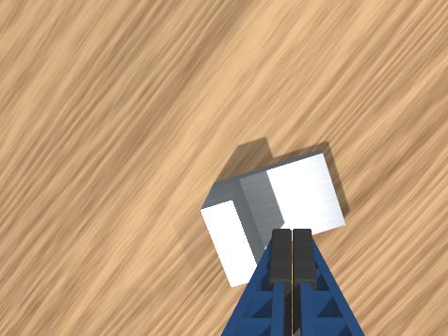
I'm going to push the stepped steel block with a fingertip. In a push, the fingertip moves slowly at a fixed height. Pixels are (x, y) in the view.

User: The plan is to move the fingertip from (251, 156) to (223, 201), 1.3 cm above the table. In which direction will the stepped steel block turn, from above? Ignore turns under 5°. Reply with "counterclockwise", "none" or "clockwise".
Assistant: counterclockwise
